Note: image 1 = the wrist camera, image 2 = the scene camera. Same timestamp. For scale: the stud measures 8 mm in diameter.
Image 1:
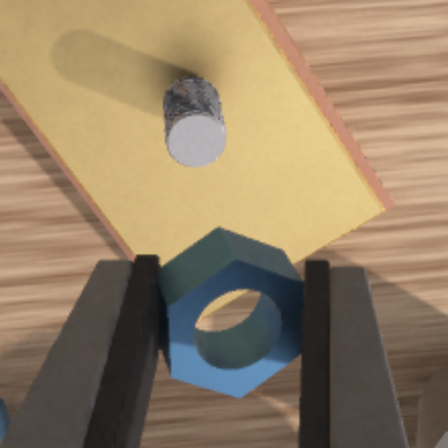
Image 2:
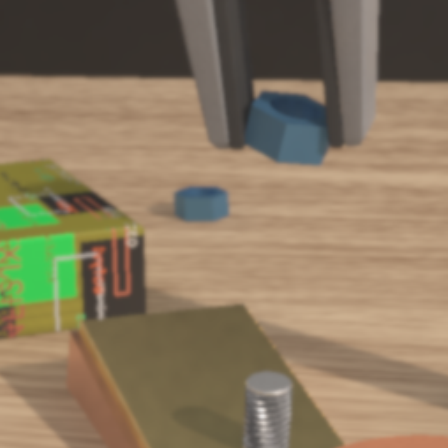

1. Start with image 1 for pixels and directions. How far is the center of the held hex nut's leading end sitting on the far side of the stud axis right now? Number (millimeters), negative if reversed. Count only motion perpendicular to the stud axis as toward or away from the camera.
-2.8

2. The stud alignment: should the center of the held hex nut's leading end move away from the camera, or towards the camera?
away

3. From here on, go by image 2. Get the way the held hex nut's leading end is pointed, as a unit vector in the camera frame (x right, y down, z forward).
[-0.21, 0.84, 0.50]

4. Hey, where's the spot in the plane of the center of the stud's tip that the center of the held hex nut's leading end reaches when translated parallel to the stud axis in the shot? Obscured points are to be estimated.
[274, 374]

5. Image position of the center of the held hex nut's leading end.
[285, 147]

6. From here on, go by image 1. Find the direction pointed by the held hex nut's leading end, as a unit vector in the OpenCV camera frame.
[-0.31, -0.31, 0.90]

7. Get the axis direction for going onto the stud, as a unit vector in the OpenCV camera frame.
[-0.14, -0.33, 0.93]

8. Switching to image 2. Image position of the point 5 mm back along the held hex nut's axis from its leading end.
[293, 119]

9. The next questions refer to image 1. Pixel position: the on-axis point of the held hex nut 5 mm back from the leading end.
[233, 320]

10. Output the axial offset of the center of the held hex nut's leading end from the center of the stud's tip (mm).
41.2 mm

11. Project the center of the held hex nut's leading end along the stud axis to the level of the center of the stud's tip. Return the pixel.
[197, 120]

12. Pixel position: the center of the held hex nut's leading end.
[219, 293]

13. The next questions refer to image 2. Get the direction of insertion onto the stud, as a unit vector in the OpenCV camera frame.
[-0.03, 0.88, 0.48]

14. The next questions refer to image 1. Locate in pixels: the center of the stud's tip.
[196, 141]

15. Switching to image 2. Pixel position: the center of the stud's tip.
[269, 381]

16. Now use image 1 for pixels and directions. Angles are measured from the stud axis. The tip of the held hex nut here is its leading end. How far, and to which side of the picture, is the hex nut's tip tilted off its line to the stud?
10° to the left

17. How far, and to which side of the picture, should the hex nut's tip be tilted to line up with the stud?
10° to the right

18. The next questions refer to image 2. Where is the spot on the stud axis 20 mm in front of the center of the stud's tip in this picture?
[274, 274]

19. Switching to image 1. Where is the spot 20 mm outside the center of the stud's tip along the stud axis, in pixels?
[205, 215]
